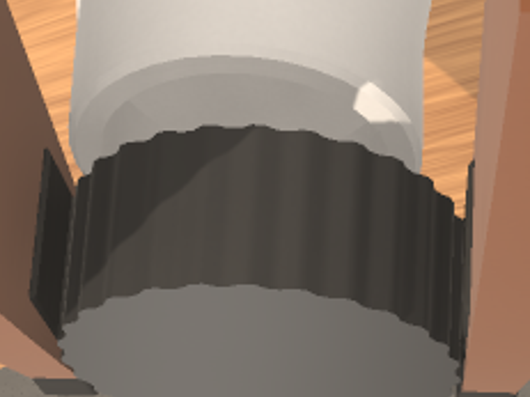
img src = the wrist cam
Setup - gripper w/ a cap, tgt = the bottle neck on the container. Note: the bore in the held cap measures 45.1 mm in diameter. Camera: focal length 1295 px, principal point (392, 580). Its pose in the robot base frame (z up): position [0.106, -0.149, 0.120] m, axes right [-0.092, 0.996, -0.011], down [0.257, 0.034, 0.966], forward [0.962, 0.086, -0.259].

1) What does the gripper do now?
Tilt the cap's back end 3° to the near side, pivoting on its leading end. Shift the cap 3.3 mm left and 1.7 mm to the near side. Then slide it straight on.
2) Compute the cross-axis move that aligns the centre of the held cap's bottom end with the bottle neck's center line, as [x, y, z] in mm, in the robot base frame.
[-1.8, -3.2, 0.0]
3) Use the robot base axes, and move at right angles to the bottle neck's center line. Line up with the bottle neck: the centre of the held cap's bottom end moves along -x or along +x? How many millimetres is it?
-x, 1.8 mm
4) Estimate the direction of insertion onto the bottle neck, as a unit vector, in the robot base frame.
[0.00, 0.00, -1.00]
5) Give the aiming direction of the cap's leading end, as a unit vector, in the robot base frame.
[-0.05, 0.02, -1.00]
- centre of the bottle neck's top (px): (247, 164)
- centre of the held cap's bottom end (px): (270, 232)
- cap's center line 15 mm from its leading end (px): (263, 344)
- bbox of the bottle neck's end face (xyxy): [76, 55, 414, 249]
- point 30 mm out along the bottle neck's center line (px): (237, 386)
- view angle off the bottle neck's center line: 57°
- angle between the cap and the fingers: 90°
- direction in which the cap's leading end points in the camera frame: [0.04, -0.98, 0.21]
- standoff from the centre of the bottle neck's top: 8.2 mm
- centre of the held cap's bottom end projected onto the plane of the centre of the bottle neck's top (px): (273, 174)
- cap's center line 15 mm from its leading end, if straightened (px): (266, 342)
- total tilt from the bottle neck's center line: 3°
